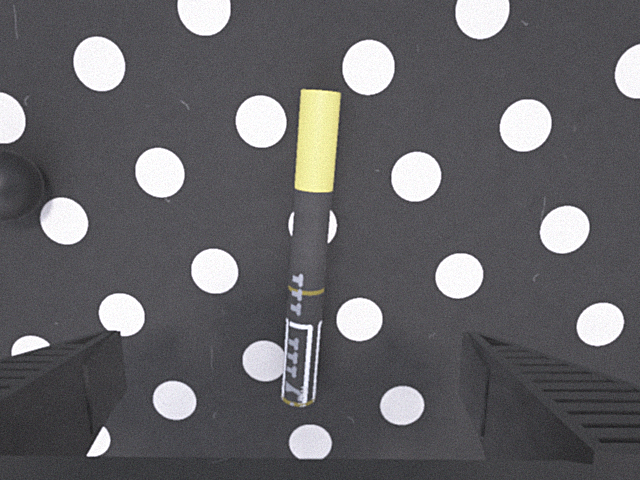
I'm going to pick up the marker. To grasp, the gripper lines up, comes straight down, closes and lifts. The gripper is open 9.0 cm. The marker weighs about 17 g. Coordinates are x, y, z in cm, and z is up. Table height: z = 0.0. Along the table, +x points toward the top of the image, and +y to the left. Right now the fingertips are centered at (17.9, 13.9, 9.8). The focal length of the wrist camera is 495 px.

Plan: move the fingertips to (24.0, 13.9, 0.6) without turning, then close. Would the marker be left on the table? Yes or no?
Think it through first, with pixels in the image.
Open fingertips: (199, 123) and (414, 123)
Their height above the table: 0.6 cm
Way in: clear.
The fingers overlap it by 1.0 cm from their tips.
Width at the pads: 1.6 cm
Once gripped, the pads press on it head-on.
Weight: about 17 g
Center of mass: (308, 255), 5.7 cm horizontally from the middle of where it's gripped
The pads can hold that.
Answer: No
